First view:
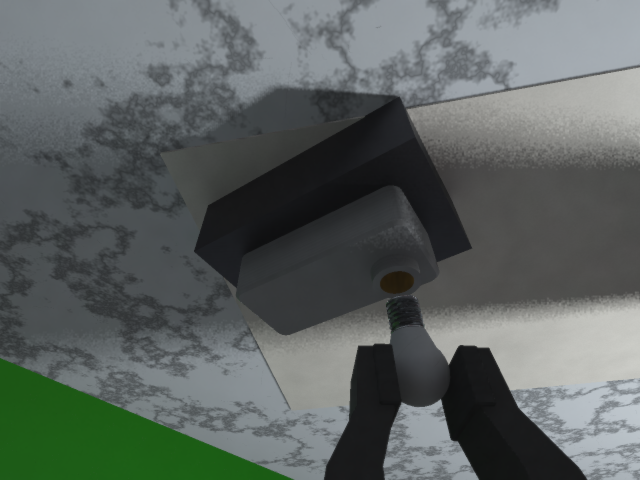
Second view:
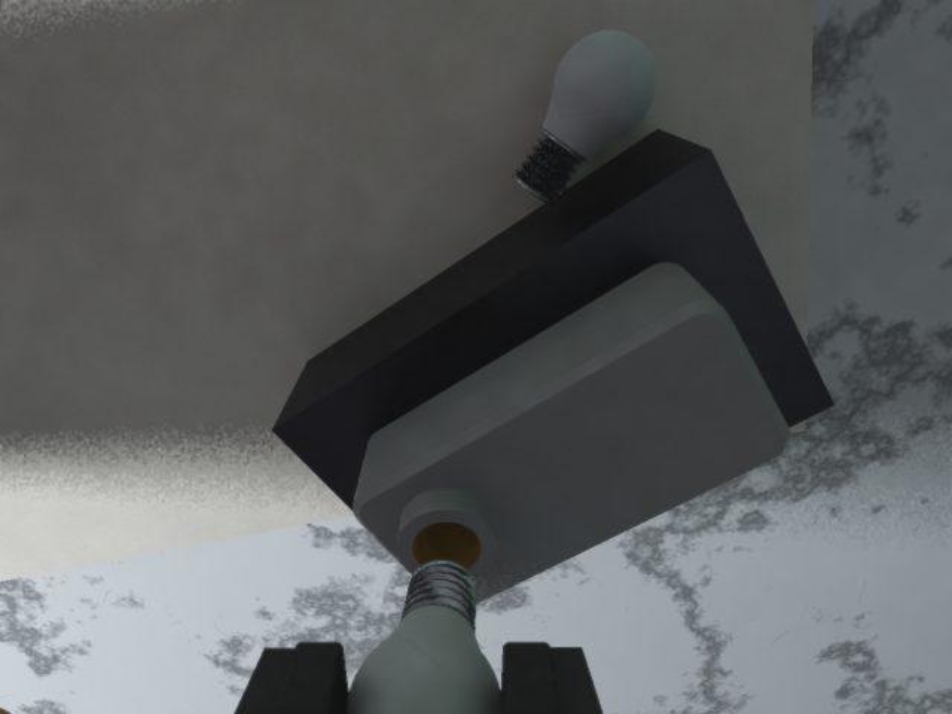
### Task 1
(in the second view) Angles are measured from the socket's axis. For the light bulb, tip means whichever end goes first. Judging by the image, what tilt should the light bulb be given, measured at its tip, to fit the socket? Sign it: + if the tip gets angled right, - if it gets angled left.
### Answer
-4°
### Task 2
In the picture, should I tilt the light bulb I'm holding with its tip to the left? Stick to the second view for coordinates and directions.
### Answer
Yes
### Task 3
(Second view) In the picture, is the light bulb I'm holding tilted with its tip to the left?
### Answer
No
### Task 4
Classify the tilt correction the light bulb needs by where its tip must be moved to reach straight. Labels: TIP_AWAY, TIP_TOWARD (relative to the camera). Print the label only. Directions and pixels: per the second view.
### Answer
TIP_TOWARD
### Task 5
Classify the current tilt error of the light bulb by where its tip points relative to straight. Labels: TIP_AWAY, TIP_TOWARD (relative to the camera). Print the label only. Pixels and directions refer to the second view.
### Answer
TIP_AWAY
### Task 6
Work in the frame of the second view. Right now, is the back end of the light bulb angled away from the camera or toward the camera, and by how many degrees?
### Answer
Toward the camera, 10 degrees
